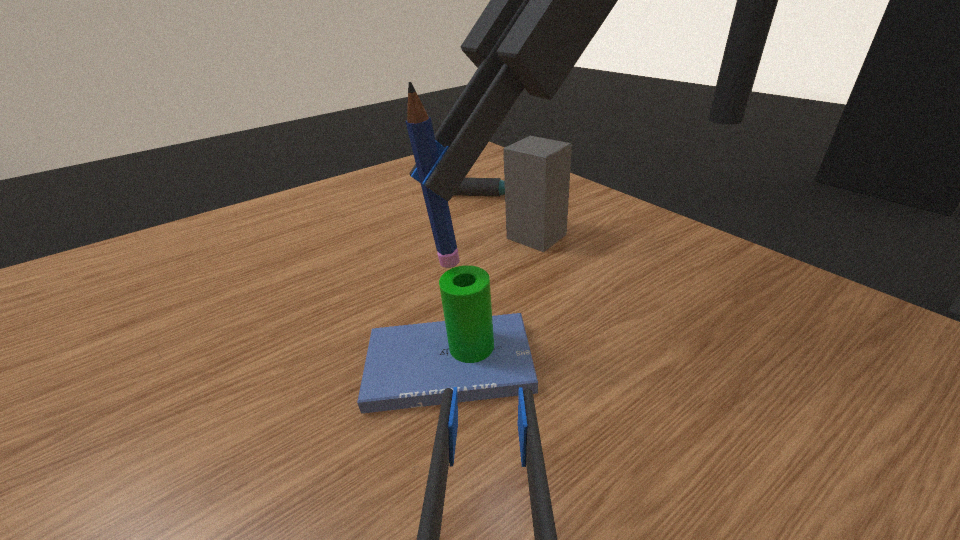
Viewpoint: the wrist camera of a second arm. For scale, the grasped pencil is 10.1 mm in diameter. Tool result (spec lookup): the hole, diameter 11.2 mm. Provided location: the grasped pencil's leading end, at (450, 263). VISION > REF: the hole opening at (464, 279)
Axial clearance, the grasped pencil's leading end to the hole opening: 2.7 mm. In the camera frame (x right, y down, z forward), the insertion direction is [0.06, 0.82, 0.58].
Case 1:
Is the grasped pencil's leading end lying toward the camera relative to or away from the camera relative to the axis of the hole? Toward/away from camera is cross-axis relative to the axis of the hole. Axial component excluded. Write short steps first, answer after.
Bottom at (450, 263), hole at (464, 279)
Gap along the axis ≈ 2.7 mm
Pushed straight in, it lands at (450, 267)
Its miss has a component of 13.2 px away from the camera
Scale that way ≈ 1.15 px/mm
Offset = 13.2 / 1.15 = 11.5 mm
So: Away
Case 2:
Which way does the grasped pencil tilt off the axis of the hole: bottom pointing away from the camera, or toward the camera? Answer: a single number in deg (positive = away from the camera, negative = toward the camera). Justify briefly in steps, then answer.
If it were straight, the grasped pencil would be seen about 57° from end-on
It's seen about 54° from end-on
Its back end leans 57 - 54 = 3° toward the camera, so its bottom points away from the camera
So: +3
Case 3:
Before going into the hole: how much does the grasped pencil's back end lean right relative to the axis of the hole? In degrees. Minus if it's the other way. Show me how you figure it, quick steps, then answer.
Bottom at (450, 263)
50 mm back along its center line: (429, 170)
If it were straight, that would be at (437, 166)
The difference has a component of 8.2 px left
At about 2.34 px/mm, that's 8.2 / 2.34 = 3.5 mm
Its back end leans asin(3.5 / 50) = 4° that way, so its bottom points right
So: -4
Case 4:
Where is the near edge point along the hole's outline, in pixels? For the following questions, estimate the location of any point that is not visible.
(465, 285)
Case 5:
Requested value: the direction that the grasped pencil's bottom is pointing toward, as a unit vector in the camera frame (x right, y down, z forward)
[0.12, 0.77, 0.62]
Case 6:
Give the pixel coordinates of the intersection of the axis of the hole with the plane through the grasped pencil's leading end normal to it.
(463, 274)
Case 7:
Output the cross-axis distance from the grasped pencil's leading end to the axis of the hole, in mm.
12.8 mm
